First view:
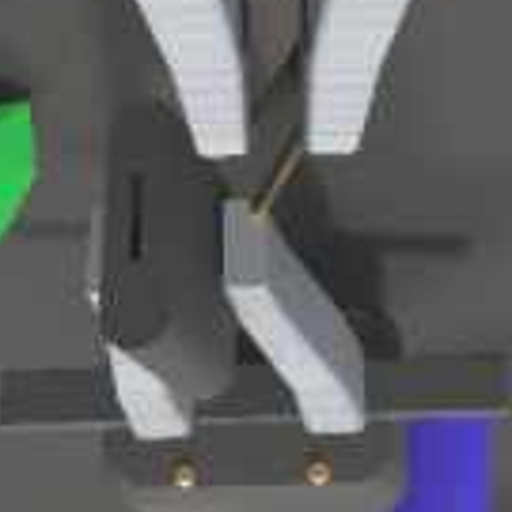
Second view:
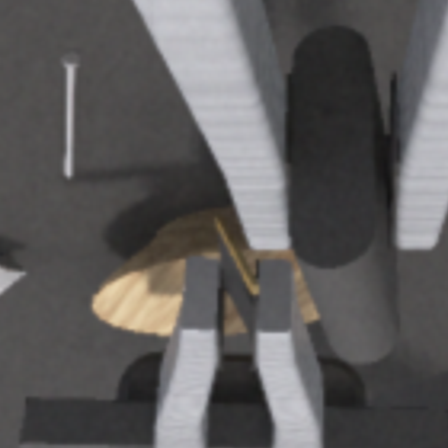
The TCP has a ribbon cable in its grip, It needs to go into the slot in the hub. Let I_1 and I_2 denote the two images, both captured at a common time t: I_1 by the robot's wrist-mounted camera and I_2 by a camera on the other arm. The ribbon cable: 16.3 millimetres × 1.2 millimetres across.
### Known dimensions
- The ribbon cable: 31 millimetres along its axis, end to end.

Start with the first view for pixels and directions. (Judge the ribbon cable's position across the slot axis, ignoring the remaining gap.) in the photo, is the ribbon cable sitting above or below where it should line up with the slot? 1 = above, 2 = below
1
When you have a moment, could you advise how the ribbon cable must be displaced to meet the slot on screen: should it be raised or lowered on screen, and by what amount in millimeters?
Lowered, 2 mm
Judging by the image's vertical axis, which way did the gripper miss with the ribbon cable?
Up
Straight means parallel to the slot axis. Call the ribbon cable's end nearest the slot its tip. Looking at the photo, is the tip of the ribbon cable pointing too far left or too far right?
It's pointing too far left.
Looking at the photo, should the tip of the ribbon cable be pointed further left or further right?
It should be pointed further right.
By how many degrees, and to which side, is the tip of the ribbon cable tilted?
13° to the left
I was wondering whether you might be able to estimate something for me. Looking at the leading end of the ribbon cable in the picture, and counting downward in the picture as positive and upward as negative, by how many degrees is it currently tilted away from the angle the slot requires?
+4°
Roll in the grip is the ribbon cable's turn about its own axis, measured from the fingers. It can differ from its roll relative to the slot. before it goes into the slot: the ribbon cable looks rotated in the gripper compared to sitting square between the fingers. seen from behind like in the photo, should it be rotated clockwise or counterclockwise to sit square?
counterclockwise
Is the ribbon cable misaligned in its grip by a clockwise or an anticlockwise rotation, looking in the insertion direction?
Clockwise
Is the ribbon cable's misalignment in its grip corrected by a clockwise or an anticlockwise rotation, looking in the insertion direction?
Anticlockwise
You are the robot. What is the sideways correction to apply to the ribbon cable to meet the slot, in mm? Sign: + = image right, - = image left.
-25 mm
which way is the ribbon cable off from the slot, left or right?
right
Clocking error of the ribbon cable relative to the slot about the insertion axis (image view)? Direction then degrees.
CW 27 deg
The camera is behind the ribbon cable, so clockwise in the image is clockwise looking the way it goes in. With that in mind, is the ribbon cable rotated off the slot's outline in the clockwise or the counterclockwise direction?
It's rotated off in the clockwise direction.
